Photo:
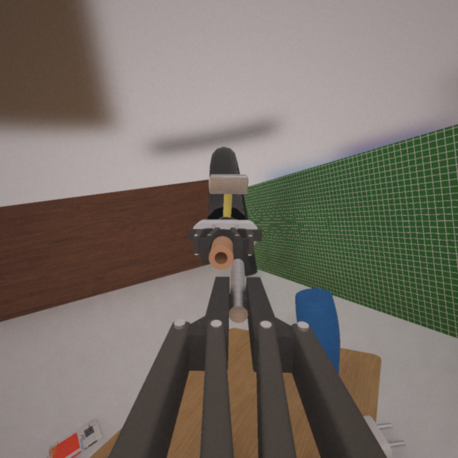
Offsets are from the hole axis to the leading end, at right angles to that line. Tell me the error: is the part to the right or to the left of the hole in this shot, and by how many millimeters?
To the right, 15 millimeters

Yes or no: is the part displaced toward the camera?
Yes
